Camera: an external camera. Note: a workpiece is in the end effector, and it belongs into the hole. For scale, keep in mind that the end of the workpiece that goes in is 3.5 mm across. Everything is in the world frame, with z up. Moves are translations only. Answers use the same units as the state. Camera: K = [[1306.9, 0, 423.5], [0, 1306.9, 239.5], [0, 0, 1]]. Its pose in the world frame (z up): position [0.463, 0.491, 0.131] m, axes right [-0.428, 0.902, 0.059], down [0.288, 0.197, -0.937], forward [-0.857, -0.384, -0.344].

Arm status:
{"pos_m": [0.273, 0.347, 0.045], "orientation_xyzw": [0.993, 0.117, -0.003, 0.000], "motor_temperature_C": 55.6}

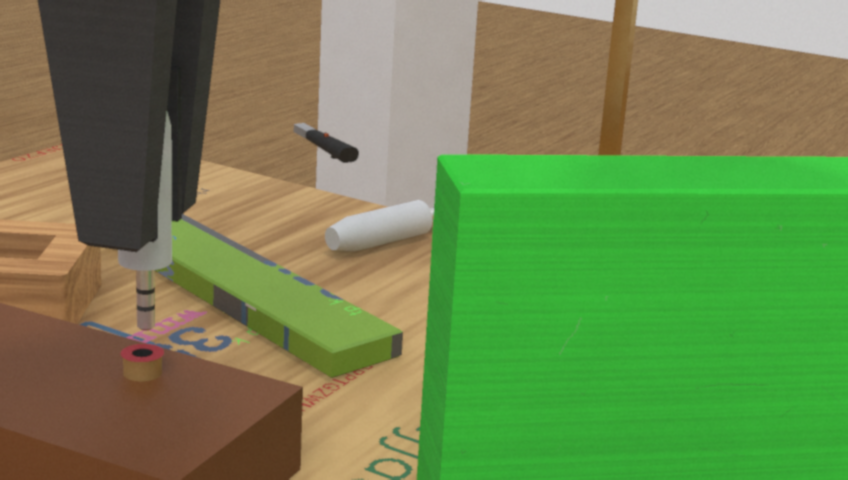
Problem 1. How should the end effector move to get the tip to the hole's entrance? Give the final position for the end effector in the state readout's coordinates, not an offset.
[0.279, 0.350, 0.043]

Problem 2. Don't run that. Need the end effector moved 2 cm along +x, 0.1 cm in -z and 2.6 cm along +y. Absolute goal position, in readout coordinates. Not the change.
[0.293, 0.373, 0.044]
